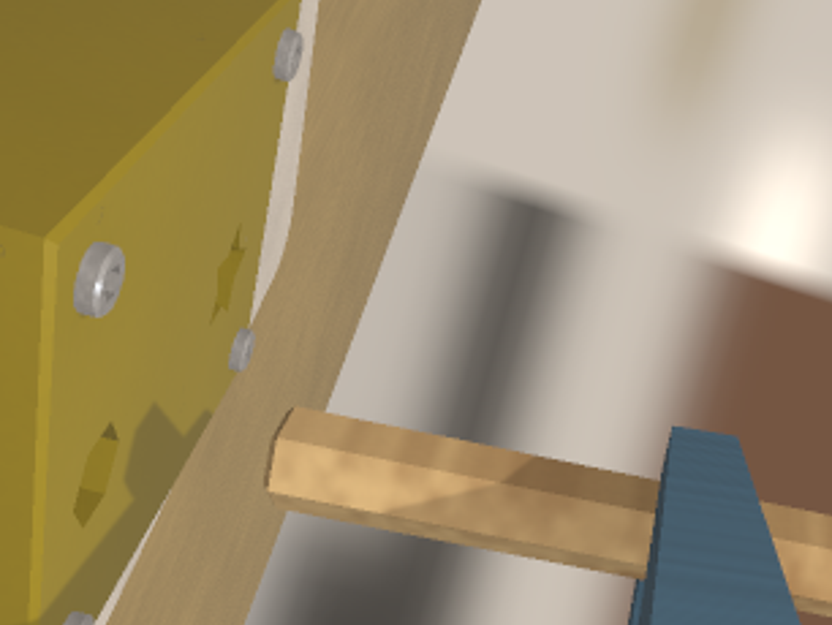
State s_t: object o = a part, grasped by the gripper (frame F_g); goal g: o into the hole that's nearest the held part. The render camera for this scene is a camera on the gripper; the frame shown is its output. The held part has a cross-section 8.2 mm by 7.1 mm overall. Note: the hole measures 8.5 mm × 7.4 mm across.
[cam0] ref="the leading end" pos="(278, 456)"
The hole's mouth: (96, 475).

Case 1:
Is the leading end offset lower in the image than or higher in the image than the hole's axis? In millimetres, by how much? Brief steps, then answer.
Leading end at (278, 456), hole at (96, 475)
Gap along the axis ≈ 12.0 mm
Pushed straight in, it lands at (115, 413)
Its miss has a component of 64.2 px toward the top of the picture
Scale that way ≈ 13.54 px/mm
Offset = 64.2 / 13.54 = 4.7 mm
Answer: 4.7 mm higher

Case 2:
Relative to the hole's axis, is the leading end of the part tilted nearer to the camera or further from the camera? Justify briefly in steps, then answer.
If it were straight, the part would be seen about 83° from end-on
It's seen about 76° from end-on
Its rear end leans 83 - 76 = 7° nearer to the camera, so its leading end points further from the camera
Answer: further
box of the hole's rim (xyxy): [74, 423, 118, 527]
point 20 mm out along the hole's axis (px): (366, 541)
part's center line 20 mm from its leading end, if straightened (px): (531, 521)
